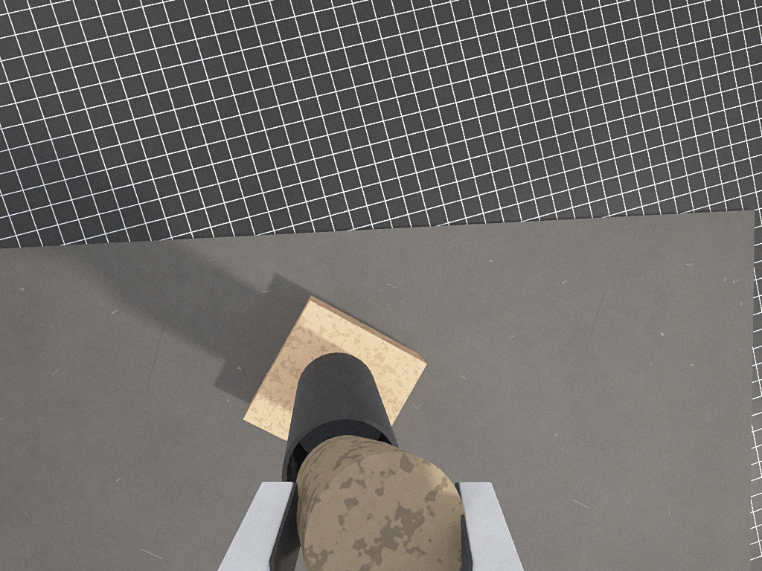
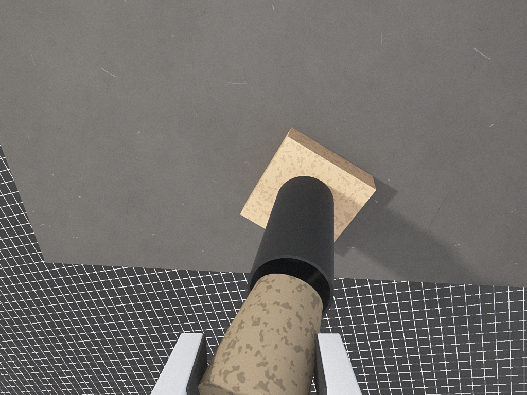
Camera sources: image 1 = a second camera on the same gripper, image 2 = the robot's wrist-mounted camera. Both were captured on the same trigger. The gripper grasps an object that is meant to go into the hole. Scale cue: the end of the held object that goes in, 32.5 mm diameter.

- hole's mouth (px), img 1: (343, 474)
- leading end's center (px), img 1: (344, 485)
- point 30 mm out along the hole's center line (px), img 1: (348, 530)
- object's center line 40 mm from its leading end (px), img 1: (383, 532)
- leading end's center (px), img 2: (287, 298)
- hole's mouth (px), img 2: (289, 291)
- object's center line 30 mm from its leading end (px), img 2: (262, 369)
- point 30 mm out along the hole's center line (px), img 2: (279, 350)
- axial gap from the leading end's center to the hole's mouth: 5.2 mm
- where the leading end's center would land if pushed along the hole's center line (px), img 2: (289, 289)
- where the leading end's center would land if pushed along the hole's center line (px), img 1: (344, 477)

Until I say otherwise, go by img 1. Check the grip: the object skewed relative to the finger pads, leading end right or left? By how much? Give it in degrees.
left, 18 deg

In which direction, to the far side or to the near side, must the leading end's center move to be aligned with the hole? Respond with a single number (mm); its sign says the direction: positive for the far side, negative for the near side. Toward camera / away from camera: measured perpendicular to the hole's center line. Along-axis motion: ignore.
-1.0

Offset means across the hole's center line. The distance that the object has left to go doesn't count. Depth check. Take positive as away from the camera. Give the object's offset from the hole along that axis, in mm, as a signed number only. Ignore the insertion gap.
+1.0

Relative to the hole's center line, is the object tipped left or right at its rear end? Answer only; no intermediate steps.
right

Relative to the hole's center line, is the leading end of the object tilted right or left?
left

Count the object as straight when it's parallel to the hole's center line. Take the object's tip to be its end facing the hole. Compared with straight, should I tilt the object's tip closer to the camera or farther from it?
Closer to the camera.

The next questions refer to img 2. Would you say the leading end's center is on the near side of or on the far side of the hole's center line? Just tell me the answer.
near side
